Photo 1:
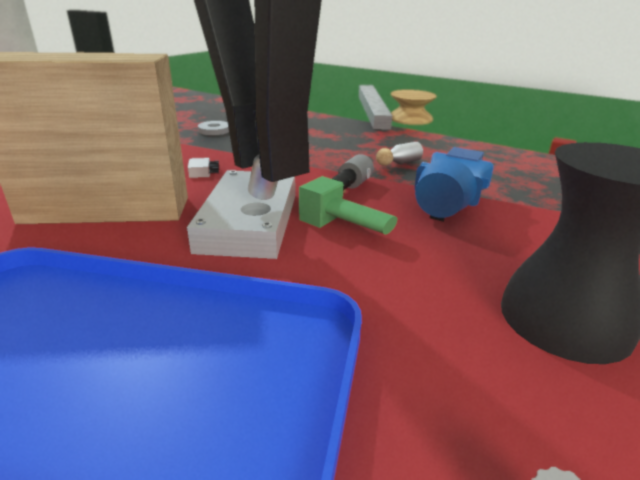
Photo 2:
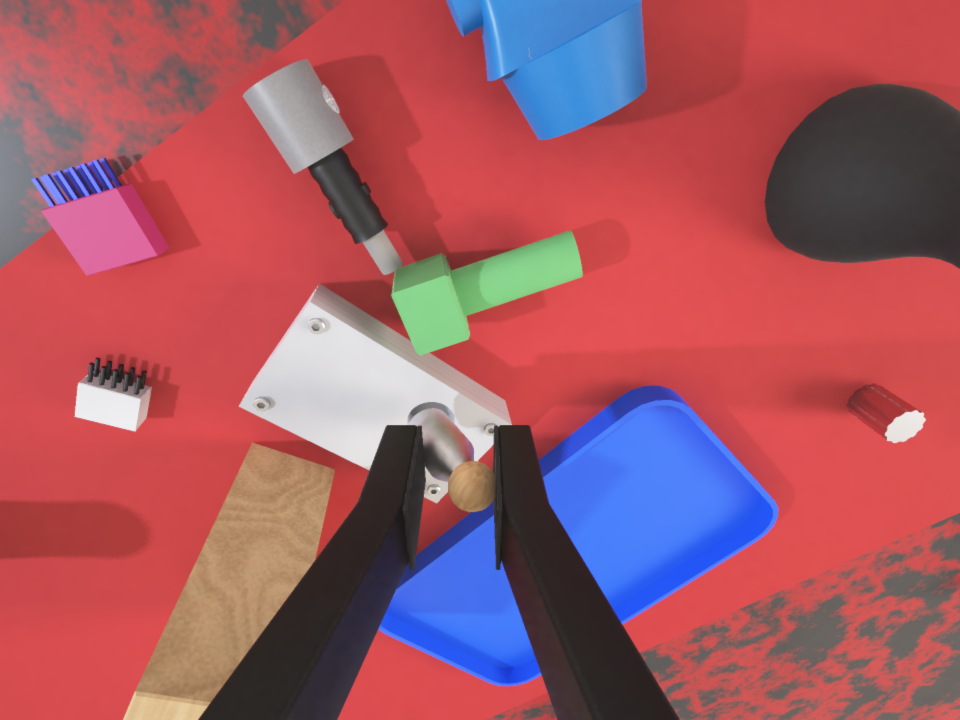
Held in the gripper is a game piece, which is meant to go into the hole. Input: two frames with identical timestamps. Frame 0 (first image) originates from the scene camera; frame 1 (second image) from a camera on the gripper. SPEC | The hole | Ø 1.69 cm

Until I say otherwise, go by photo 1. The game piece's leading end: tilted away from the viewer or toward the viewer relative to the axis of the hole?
away
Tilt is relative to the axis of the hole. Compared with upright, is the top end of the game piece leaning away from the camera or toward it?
toward
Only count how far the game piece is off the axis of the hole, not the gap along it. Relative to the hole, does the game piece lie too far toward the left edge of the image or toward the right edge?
It lies too far toward the right edge.
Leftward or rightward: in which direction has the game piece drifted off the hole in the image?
Rightward
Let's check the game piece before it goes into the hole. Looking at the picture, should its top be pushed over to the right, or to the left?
Left
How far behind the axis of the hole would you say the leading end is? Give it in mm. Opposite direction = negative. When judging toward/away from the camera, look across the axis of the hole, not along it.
3
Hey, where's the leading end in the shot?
x=261, y=191
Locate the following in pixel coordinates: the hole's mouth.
x=255, y=208
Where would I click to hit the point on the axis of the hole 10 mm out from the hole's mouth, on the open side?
x=254, y=192
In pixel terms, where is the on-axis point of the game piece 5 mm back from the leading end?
x=262, y=184
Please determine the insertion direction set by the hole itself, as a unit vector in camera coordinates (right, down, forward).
[-0.02, 0.87, 0.50]
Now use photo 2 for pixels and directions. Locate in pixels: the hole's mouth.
x=431, y=421
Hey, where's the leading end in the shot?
x=427, y=428
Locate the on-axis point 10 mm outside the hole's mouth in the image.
x=431, y=439
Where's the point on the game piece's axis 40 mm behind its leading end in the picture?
x=483, y=500
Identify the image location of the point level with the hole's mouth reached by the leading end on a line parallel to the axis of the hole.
x=427, y=411
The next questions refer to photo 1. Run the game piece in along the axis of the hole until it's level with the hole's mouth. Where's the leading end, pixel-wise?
x=261, y=206
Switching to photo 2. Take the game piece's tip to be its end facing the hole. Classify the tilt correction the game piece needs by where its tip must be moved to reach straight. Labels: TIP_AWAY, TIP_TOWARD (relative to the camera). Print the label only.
TIP_TOWARD
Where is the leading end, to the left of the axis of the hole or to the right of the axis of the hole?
left
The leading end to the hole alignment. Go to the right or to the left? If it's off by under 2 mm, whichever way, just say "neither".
neither
